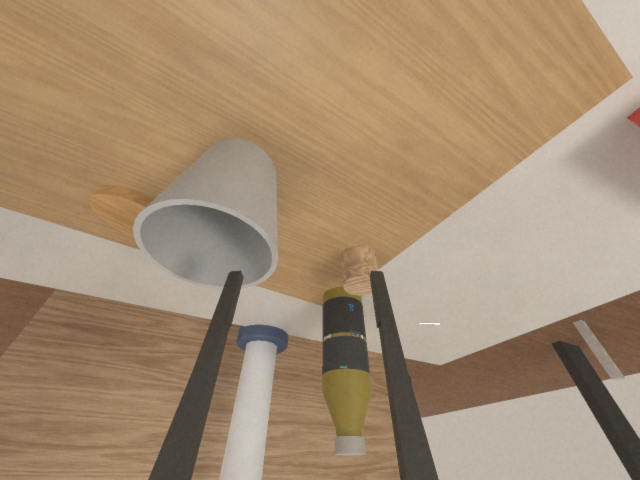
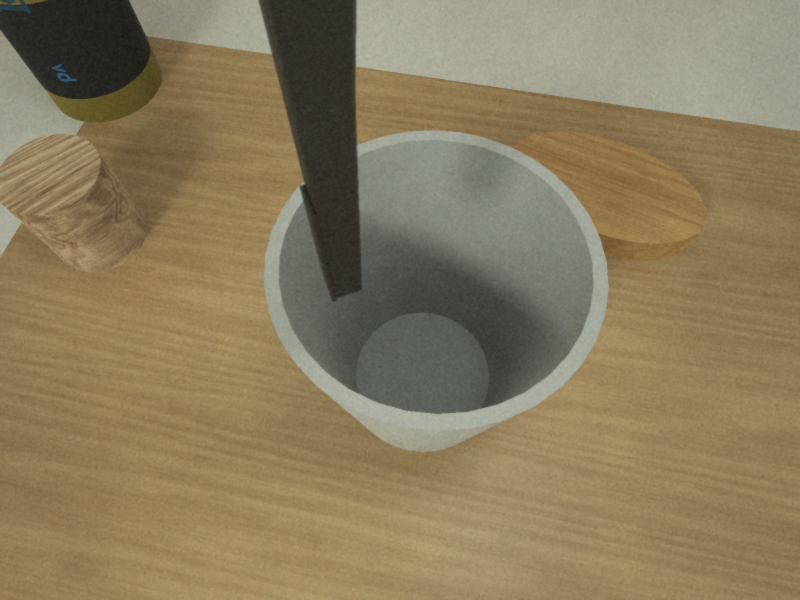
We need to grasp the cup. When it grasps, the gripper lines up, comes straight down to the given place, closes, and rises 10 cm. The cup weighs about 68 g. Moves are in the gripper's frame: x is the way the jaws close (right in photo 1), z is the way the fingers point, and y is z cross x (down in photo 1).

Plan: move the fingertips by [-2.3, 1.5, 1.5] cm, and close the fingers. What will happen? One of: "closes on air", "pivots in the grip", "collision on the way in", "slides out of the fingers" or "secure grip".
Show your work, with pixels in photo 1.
Open fingertips: [216, 267] and [325, 267]
Their height above the table: 9.7 cm
Way in: clear.
Between the pads: nothing. They close 0.8 cm short of it.
Answer: closes on air

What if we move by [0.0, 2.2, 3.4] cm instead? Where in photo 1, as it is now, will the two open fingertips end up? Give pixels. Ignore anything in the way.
[261, 251] and [359, 251]

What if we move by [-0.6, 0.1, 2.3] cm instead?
[242, 241] and [355, 240]

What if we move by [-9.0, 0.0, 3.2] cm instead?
[105, 230] and [212, 229]

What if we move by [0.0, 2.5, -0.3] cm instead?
[252, 303] and [365, 303]

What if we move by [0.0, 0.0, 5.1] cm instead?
[259, 208] and [360, 208]

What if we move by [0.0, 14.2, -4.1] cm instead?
[273, 417] and [354, 418]

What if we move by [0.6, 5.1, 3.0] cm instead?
[275, 280] and [364, 280]

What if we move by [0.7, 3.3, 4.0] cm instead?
[275, 254] and [367, 253]
